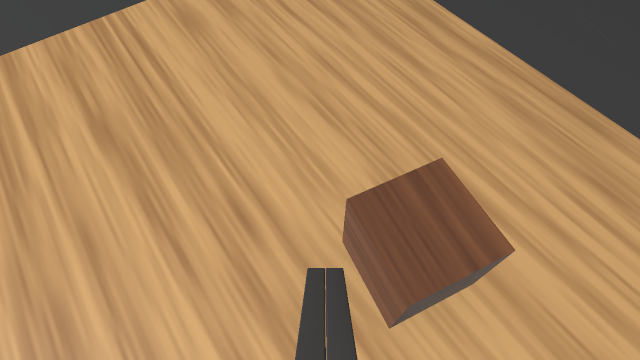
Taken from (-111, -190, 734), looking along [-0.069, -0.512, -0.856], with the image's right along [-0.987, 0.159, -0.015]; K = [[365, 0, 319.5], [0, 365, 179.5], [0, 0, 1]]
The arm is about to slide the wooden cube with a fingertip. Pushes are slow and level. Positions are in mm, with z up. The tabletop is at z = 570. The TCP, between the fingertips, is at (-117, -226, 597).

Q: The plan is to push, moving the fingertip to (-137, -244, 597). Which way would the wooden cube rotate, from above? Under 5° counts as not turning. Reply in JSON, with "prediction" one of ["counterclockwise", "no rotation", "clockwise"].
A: {"prediction": "clockwise"}
